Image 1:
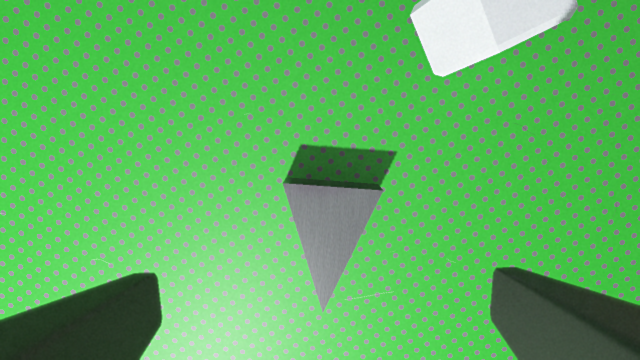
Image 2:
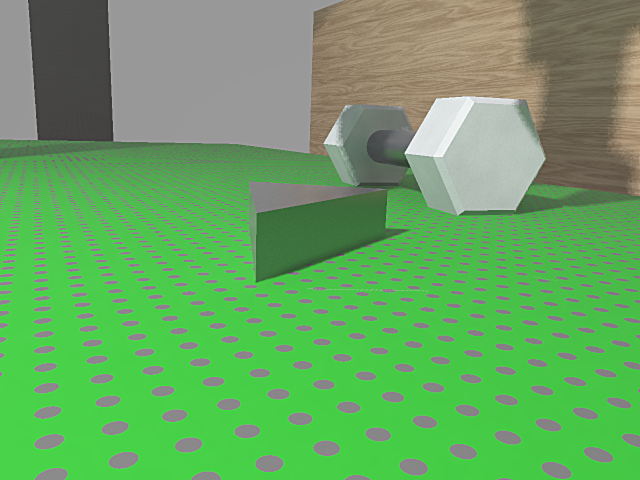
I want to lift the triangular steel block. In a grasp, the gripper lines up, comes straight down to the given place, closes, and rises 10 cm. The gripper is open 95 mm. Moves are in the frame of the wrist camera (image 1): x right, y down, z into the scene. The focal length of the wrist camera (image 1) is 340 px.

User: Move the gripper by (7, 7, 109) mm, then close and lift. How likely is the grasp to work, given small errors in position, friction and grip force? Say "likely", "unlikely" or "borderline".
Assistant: borderline
